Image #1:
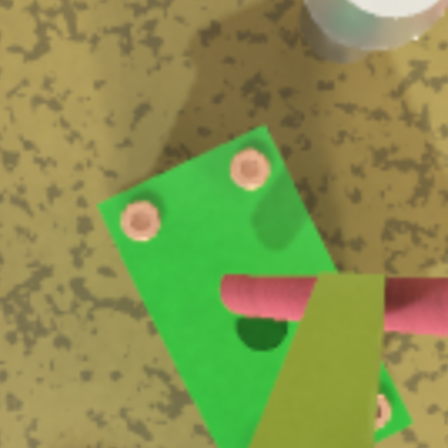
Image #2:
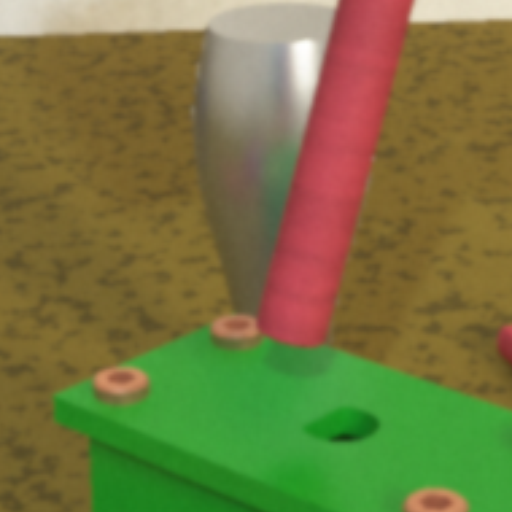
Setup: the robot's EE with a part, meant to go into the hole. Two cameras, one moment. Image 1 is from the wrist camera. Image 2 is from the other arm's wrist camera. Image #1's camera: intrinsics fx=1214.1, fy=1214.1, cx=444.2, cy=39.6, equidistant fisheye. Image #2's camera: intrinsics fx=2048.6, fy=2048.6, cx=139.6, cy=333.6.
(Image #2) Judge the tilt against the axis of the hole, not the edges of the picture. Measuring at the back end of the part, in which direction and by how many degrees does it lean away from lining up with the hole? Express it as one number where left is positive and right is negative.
-13.8°
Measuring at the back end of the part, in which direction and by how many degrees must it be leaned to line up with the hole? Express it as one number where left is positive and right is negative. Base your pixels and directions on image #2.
+13.8°
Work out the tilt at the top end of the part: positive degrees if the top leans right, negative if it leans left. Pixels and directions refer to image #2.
+13.8°
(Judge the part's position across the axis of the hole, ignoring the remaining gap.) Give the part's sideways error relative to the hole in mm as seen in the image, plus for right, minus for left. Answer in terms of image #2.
-5.6 mm
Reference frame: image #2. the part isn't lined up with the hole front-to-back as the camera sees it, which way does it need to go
forward, toward the camera
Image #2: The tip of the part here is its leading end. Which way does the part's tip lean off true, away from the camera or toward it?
Toward
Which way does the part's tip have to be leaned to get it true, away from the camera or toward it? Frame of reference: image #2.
Away
